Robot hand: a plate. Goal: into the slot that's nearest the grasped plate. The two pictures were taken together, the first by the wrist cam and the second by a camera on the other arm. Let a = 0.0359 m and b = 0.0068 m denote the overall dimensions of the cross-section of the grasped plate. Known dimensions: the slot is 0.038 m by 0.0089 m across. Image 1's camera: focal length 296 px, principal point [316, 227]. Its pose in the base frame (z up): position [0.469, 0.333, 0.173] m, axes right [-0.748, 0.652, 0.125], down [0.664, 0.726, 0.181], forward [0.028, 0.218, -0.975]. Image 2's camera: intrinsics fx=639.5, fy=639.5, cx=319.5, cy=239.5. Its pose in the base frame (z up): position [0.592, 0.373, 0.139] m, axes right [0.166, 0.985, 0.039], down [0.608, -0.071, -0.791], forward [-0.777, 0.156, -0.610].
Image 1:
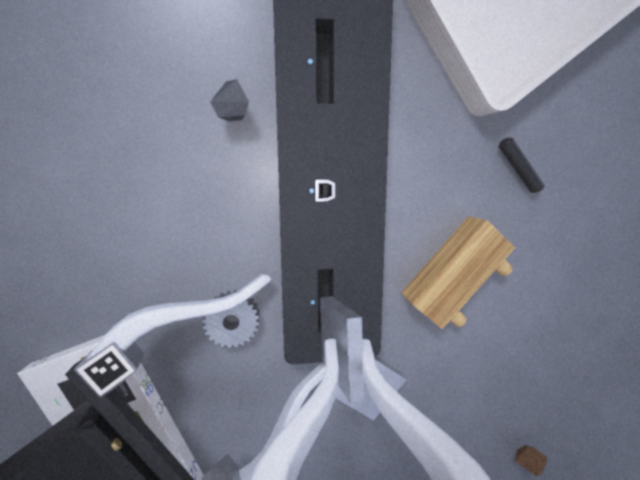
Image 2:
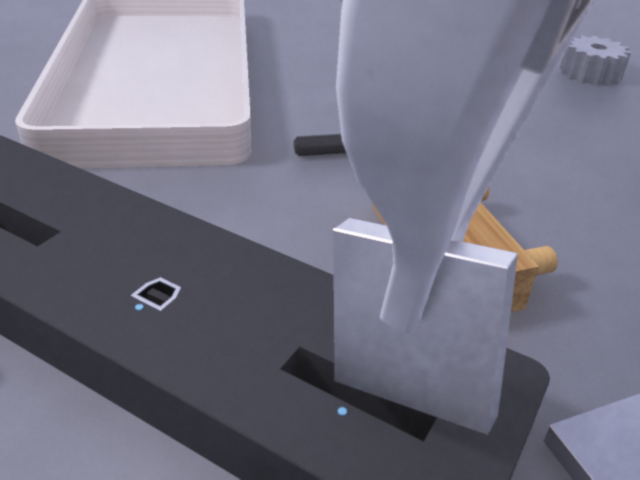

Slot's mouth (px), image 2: [357, 390]
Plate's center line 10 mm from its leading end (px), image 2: [414, 360]
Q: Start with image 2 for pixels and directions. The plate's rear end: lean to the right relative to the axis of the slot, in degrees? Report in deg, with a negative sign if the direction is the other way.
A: -6
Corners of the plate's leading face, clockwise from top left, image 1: [320, 297], [331, 296], [334, 360], [322, 362]
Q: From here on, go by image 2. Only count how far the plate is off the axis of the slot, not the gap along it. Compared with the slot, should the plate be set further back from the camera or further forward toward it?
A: Further back
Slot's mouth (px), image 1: [325, 301]
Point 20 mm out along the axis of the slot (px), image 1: [331, 318]
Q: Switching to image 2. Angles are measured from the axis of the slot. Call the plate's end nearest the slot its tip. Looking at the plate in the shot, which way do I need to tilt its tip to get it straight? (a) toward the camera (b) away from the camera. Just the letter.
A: b
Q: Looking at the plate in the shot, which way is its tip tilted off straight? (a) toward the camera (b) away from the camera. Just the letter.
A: a
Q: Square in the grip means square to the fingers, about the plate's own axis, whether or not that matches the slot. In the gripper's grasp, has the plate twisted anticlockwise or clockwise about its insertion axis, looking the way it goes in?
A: Anticlockwise
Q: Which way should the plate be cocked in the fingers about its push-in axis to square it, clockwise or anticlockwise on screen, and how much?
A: clockwise, 2°
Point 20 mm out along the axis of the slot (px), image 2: [364, 331]
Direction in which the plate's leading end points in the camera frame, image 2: [0.02, 0.91, 0.42]
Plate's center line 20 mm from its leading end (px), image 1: [340, 343]
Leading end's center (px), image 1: [327, 329]
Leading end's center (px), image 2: [412, 398]
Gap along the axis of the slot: 7 mm
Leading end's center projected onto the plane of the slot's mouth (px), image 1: [325, 323]
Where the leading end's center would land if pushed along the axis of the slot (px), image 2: [409, 416]
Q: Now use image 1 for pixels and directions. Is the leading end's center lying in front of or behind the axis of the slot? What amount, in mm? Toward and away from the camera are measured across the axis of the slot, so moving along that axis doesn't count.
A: 13 mm behind
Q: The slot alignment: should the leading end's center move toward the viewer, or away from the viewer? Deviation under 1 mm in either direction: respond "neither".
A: Toward
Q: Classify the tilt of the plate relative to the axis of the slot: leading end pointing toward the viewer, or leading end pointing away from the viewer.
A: Away
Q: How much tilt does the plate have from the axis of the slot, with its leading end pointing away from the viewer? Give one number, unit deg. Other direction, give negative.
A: 6
